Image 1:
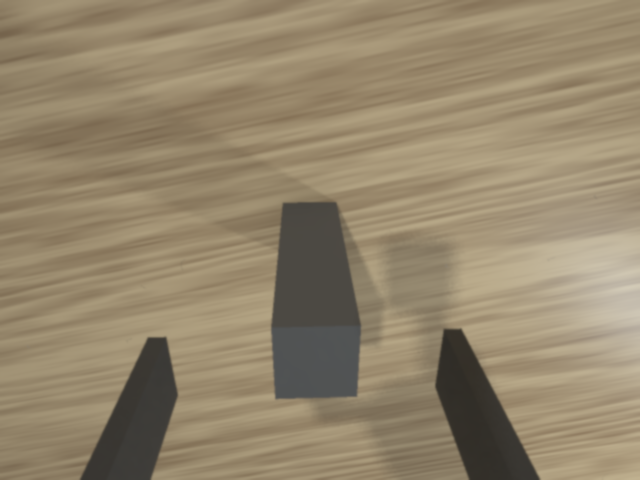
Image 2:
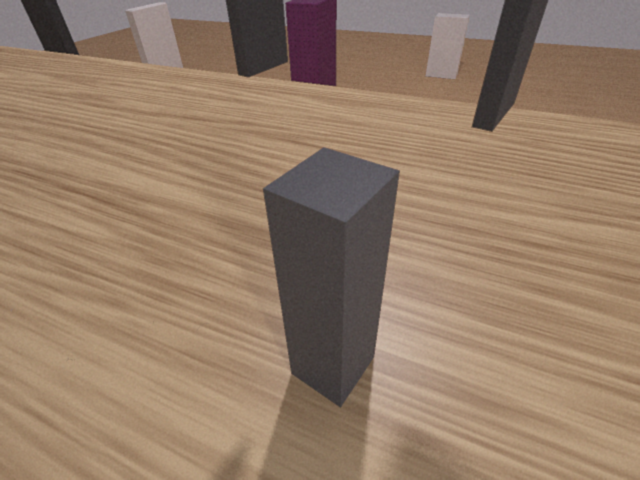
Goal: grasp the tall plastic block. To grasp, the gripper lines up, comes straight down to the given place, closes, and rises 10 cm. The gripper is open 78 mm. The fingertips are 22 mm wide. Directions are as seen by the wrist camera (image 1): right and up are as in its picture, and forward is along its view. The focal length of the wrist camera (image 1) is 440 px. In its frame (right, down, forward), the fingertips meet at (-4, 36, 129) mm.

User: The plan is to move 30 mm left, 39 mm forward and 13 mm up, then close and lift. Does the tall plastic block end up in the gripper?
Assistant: No.
